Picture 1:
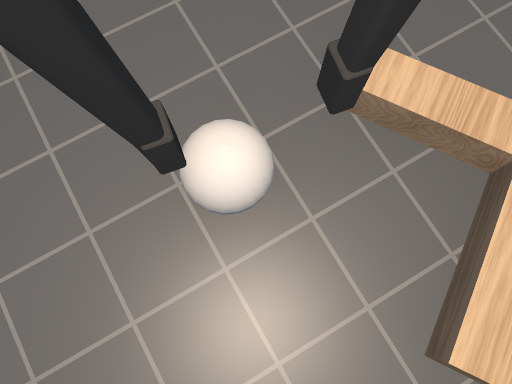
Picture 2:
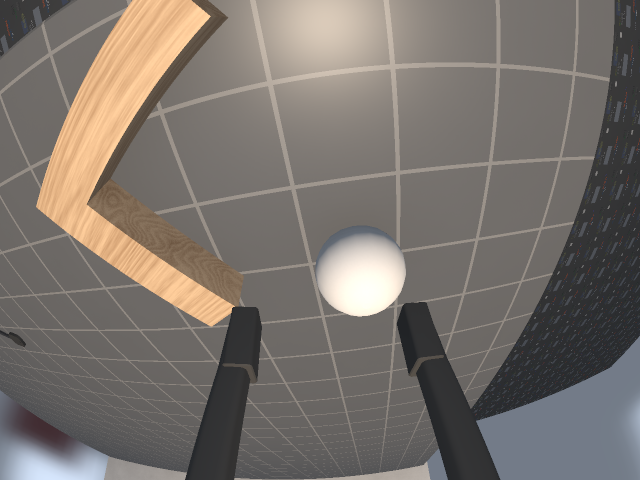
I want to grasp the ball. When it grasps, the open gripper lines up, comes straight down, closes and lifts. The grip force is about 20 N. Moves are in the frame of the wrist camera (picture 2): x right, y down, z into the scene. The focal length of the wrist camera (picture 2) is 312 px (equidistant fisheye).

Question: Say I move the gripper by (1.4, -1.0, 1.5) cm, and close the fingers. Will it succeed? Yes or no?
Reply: Yes

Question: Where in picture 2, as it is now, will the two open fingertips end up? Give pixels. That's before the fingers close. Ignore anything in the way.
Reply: (294, 289) and (418, 286)

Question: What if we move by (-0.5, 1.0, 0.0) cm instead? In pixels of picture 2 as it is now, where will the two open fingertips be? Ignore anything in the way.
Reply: (249, 339) and (386, 336)

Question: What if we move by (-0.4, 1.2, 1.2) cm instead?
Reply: (256, 336) and (383, 332)

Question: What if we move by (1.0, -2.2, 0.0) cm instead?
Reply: (282, 268) and (422, 265)
